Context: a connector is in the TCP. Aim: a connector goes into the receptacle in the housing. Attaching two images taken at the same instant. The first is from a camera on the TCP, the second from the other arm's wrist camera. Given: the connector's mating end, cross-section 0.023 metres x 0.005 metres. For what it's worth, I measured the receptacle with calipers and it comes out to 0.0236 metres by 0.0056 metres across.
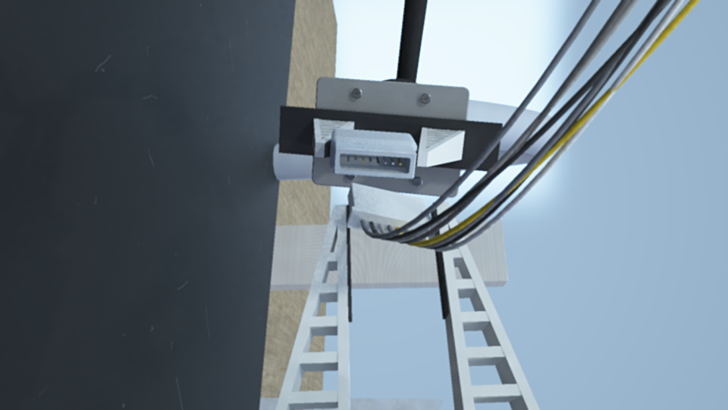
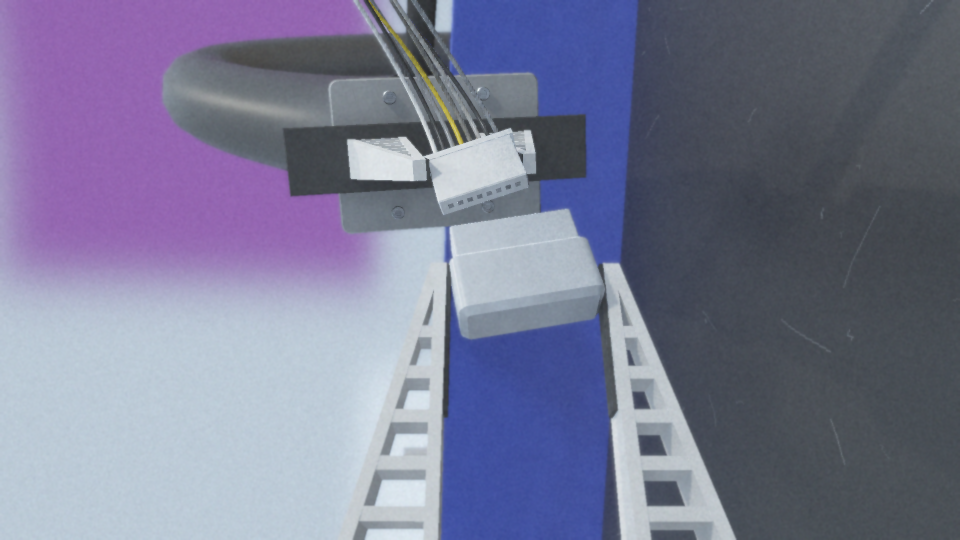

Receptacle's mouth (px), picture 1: [374, 163]
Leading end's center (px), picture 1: [385, 197]
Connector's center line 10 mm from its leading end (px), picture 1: [389, 212]
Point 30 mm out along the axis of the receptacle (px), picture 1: [381, 193]
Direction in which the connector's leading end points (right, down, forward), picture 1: [-0.08, -0.45, 0.89]
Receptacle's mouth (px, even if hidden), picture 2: [509, 229]
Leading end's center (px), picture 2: [484, 194]
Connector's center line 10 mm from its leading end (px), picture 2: [475, 170]
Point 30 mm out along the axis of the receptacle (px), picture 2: [485, 140]
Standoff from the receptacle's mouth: 16.8 mm
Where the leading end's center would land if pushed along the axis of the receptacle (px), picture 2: [497, 246]
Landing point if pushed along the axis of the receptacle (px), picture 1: [381, 180]
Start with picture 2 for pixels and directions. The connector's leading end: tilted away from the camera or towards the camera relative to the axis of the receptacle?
Towards
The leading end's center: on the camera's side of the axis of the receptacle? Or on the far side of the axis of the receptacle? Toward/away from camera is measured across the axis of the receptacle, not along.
Far side
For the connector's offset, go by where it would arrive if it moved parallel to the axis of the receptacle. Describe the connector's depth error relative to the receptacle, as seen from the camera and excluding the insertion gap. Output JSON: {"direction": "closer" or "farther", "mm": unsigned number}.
{"direction": "farther", "mm": 5.1}
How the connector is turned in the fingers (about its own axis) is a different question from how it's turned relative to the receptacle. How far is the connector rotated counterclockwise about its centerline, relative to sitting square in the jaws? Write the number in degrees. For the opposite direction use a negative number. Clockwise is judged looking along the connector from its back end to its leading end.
-16
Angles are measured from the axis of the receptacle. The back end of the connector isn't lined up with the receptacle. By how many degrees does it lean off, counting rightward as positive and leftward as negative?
-3°
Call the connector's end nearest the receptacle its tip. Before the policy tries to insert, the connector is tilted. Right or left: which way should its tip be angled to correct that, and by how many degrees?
Left, 3 degrees
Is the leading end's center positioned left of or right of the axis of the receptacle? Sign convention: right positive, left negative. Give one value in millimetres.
-3.6
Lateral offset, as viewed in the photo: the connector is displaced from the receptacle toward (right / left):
Left
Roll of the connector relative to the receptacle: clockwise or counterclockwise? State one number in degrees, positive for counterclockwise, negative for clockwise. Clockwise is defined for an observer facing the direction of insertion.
-11
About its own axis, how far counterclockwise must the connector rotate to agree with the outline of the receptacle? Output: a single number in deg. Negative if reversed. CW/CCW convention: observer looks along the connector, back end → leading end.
+11
